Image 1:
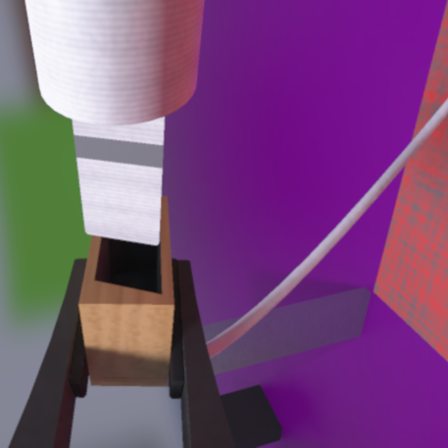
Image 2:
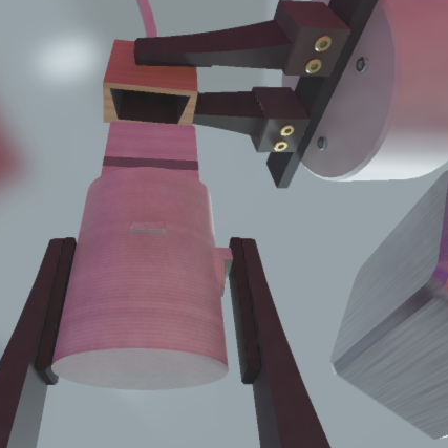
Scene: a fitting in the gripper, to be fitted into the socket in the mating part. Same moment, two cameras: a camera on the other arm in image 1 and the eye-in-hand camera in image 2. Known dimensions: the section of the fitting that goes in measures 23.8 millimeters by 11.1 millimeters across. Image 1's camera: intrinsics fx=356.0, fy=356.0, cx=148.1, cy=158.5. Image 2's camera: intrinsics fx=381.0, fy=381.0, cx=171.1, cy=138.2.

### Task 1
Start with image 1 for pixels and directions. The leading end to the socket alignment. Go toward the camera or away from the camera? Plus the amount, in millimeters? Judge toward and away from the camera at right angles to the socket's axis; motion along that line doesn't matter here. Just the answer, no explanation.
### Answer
Away, 2 mm
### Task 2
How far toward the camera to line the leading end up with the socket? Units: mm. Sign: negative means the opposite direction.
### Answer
-2
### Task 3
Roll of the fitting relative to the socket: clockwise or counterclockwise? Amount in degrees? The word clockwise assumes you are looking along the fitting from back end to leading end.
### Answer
Counterclockwise, 2°
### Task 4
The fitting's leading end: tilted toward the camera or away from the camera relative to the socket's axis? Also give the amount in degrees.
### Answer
Away, 1°
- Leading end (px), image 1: (123,196)
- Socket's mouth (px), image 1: (130,240)
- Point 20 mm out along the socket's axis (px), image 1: (128,155)
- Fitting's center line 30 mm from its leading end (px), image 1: (118,17)
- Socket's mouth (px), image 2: (149,107)
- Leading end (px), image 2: (152,136)
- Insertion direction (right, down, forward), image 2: [0.02, -0.67, 0.74]
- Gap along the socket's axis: 13 mm
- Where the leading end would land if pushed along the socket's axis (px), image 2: (154,110)
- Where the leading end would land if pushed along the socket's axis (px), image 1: (125,247)
